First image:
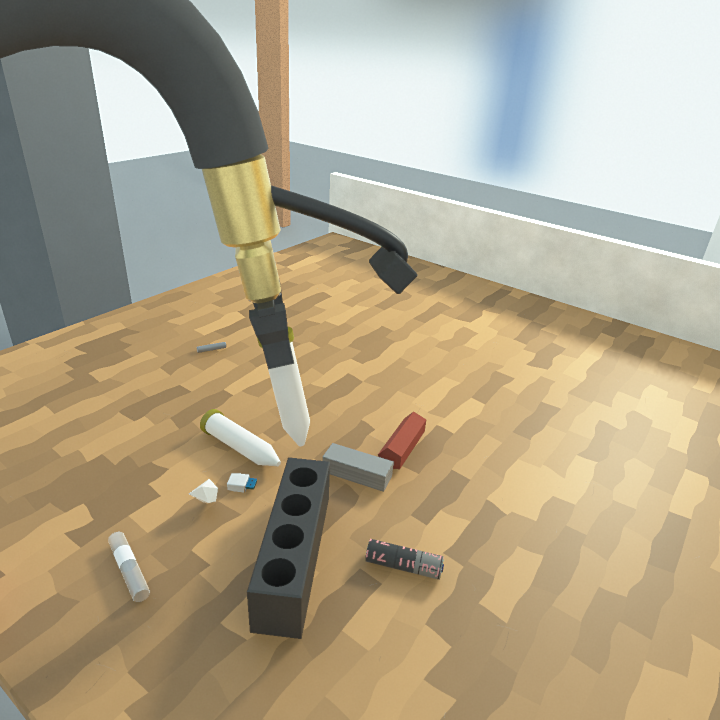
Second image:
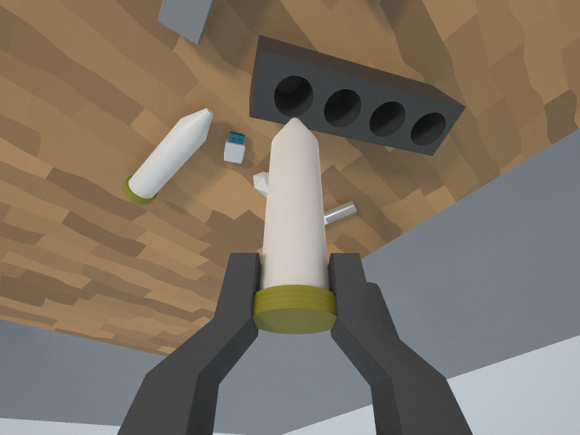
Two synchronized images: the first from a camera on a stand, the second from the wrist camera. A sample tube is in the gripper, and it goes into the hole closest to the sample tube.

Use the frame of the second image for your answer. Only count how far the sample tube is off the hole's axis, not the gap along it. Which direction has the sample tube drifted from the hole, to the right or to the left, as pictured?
It has drifted to the left.

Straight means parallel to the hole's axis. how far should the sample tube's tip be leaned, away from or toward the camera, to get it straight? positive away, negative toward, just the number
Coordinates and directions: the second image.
+8.3°

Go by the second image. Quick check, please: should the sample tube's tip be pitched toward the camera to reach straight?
No

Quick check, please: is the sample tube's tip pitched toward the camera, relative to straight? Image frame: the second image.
Yes

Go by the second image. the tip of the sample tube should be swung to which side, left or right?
left

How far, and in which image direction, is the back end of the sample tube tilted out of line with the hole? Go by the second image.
9.8° to the left
